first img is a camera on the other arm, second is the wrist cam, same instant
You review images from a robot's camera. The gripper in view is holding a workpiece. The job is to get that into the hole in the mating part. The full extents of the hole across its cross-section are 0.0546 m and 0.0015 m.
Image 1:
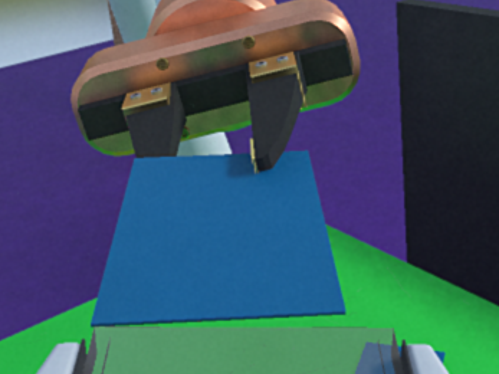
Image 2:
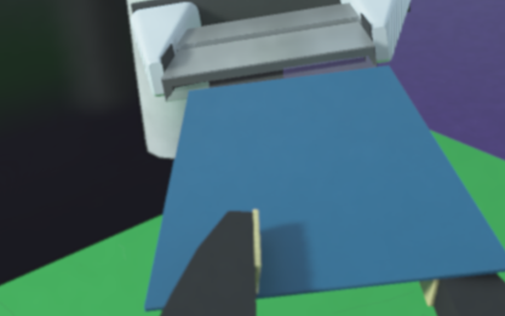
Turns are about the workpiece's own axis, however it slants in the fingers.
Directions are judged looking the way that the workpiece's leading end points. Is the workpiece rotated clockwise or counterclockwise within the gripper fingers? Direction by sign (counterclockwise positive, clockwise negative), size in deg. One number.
12
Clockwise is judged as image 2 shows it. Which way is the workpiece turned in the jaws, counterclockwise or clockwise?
counterclockwise
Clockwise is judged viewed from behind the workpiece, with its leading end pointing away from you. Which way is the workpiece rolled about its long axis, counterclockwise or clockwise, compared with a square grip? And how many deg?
12° counterclockwise
